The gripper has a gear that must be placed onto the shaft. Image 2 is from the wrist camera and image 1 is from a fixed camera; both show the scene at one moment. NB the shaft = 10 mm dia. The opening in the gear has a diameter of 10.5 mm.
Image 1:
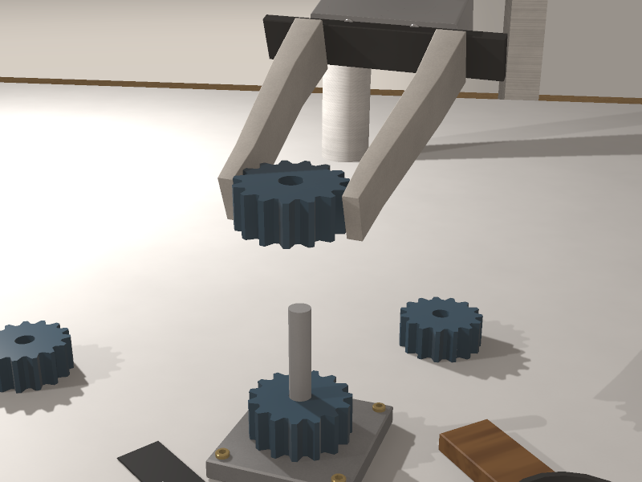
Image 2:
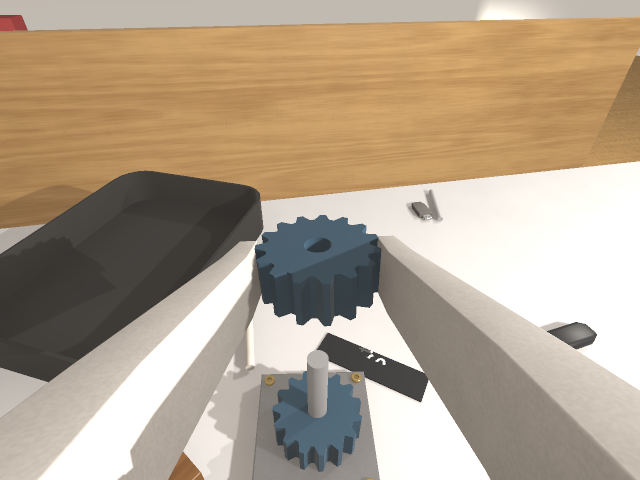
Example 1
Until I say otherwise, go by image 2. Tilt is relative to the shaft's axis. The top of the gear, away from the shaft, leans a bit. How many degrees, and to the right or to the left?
2° to the left
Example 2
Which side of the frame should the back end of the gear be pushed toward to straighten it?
Right
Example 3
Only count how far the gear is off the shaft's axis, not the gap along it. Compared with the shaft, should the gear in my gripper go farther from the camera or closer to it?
It should go closer to the camera.
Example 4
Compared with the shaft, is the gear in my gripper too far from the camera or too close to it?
It's too far from the camera.
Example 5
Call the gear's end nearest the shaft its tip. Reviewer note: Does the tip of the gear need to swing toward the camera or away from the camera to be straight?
The tip needs to swing 5° away from the camera.
